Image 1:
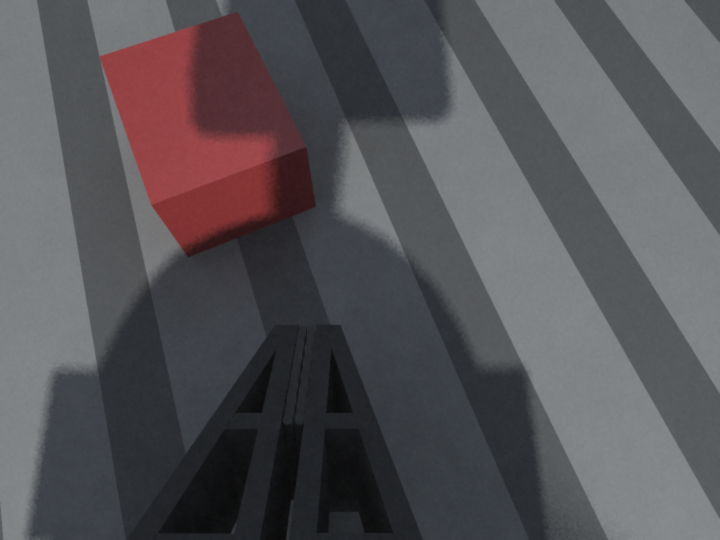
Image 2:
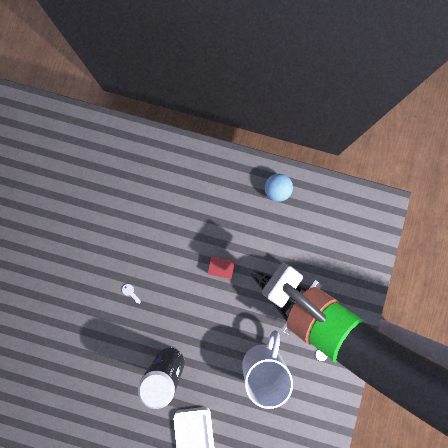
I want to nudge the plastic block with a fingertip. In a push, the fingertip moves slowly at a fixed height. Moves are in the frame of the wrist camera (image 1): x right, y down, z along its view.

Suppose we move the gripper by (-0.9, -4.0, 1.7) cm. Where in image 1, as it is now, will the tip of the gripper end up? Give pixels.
(279, 173)

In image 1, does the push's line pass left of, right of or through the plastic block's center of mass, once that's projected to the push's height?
Right of it

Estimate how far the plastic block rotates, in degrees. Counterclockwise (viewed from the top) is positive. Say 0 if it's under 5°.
11
